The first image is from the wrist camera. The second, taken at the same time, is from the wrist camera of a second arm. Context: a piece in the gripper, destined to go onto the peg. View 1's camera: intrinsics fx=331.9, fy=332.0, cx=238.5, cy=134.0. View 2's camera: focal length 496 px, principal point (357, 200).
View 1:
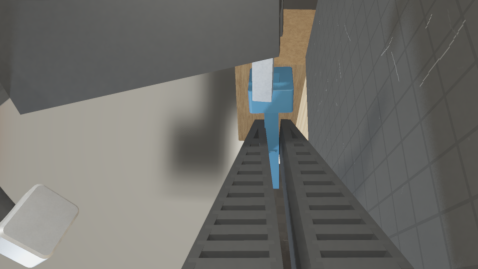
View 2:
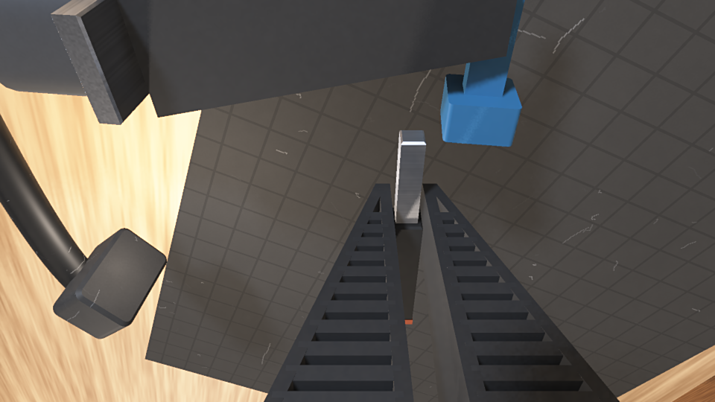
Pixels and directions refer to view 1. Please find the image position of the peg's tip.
(262, 97)

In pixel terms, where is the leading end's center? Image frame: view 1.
(270, 78)

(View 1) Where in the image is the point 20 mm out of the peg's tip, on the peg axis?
(262, 136)

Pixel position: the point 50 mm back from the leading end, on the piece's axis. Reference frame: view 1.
(272, 160)

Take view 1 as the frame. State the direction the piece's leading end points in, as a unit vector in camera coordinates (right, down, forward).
[-0.08, -0.74, -0.66]

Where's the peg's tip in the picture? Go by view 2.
(412, 136)

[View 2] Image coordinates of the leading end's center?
(474, 127)

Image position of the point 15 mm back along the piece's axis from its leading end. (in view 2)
(484, 77)

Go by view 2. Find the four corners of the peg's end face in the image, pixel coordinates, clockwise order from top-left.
(401, 130), (422, 130), (424, 141), (402, 141)

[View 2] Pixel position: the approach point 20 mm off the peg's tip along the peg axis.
(418, 70)

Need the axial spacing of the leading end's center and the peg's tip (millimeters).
1.9 mm

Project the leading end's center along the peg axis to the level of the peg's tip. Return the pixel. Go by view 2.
(473, 133)

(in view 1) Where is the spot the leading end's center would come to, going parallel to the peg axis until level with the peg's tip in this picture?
(270, 74)

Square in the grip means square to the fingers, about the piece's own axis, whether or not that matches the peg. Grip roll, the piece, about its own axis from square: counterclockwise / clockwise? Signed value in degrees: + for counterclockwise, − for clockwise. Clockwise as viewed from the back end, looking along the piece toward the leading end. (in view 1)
4

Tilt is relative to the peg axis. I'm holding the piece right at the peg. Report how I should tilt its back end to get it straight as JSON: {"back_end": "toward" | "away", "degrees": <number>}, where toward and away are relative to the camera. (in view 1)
{"back_end": "toward", "degrees": 2}

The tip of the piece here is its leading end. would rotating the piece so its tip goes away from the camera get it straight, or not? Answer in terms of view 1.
yes

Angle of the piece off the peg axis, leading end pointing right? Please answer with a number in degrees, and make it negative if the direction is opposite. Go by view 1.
-2

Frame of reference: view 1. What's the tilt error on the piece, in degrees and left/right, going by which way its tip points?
2° left

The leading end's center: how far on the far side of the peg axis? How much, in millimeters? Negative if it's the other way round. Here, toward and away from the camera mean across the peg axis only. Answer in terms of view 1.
17.1

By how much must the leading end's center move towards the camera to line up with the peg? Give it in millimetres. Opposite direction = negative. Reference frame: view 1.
17.1

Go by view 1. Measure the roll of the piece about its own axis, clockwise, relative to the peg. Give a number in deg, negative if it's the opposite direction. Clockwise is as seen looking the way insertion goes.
5
